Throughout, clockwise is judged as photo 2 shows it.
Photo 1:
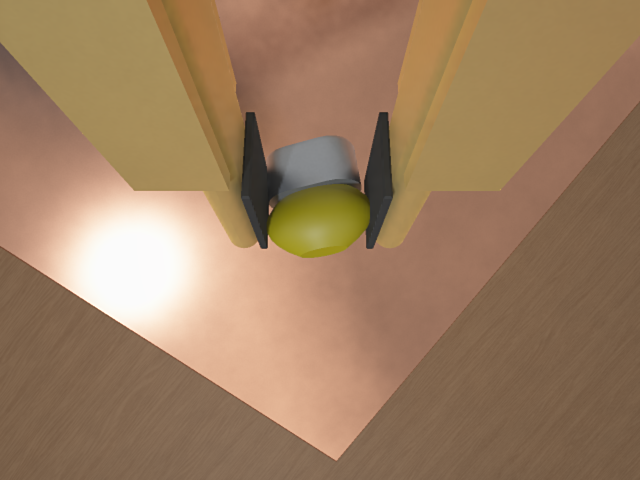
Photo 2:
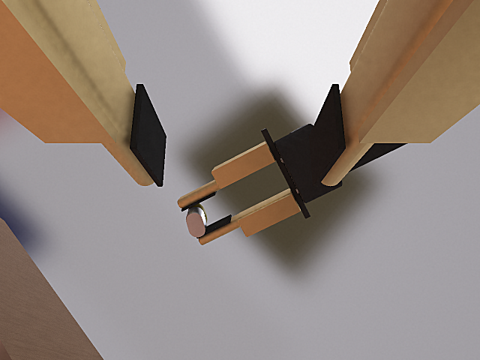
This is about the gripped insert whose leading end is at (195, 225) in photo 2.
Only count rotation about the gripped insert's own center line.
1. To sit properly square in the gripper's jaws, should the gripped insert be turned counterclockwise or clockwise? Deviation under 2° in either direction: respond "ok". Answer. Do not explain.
Counterclockwise
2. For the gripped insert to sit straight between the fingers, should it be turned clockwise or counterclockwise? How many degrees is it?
Counterclockwise, 16°
